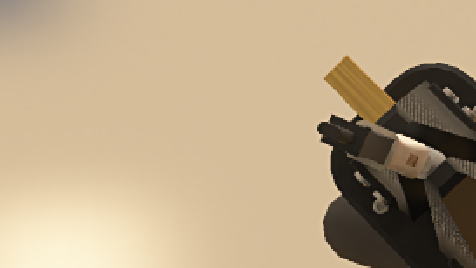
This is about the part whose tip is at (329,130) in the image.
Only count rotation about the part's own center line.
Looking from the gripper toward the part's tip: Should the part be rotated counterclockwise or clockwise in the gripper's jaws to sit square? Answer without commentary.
counterclockwise
